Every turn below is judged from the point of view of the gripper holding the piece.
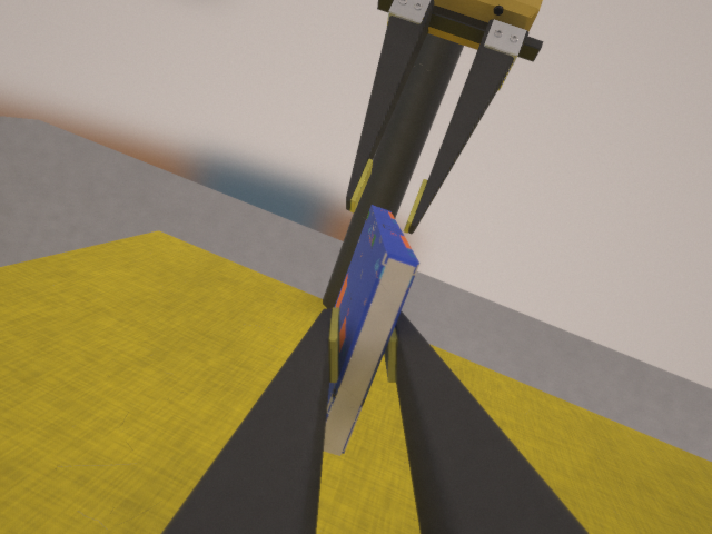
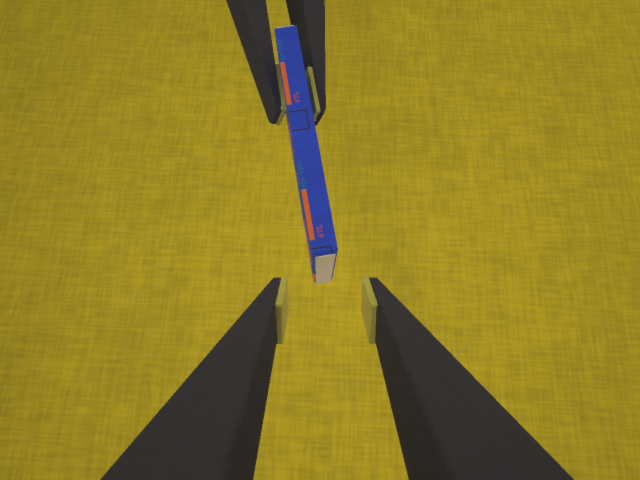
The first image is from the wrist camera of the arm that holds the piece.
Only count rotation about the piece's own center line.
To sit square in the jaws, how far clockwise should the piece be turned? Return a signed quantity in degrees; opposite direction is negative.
-19
